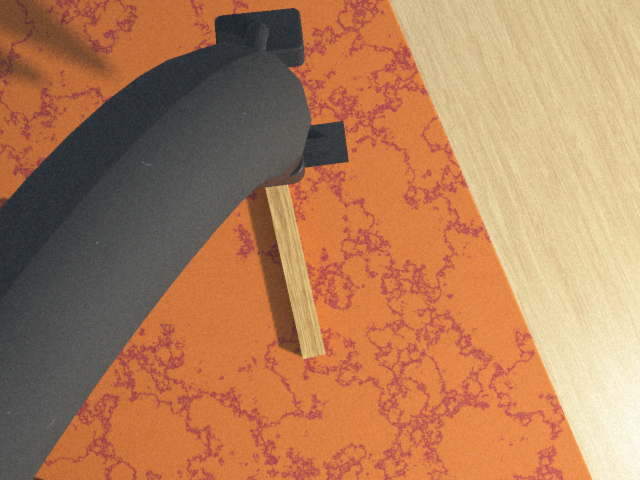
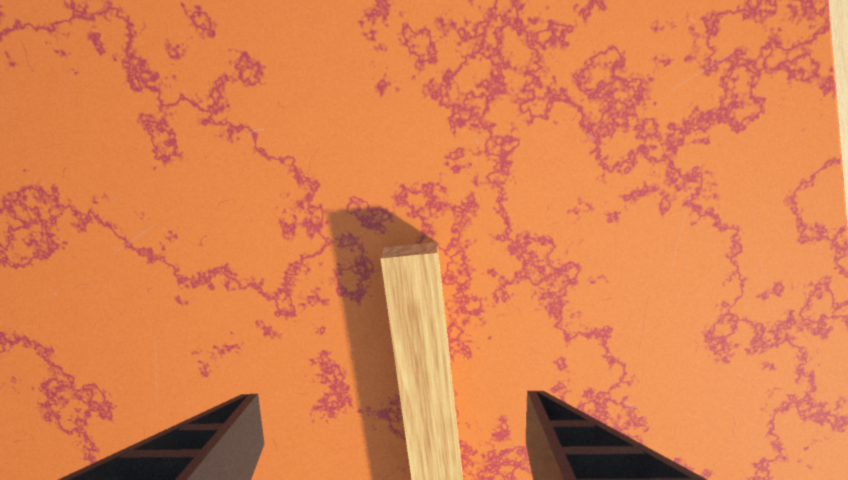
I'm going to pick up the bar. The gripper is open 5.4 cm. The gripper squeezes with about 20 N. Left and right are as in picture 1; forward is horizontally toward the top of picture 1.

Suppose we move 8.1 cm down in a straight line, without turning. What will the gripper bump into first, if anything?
Nothing
